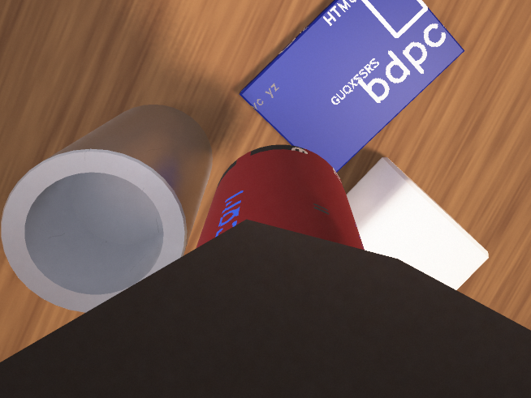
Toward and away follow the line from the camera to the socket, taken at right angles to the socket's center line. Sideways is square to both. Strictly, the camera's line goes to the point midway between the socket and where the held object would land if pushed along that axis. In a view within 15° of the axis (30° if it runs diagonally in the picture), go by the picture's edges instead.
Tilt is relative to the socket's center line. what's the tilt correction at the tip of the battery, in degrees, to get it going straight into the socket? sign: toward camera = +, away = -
-5.5°
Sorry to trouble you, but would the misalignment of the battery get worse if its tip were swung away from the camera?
No
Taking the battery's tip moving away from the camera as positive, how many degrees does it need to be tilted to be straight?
5.5°
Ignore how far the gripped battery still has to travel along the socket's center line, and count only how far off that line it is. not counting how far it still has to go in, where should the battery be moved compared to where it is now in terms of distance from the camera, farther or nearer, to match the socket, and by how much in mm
farther, 19.3 mm
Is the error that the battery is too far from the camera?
No
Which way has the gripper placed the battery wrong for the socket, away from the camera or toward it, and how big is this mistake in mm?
Toward the camera, 19.3 mm.
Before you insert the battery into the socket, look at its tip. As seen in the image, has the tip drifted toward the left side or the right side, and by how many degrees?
The right side, 1.8 degrees
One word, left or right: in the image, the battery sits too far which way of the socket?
right
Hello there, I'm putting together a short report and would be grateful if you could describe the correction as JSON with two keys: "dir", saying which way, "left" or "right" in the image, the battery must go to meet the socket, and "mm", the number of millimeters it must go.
{"dir": "left", "mm": 32.2}
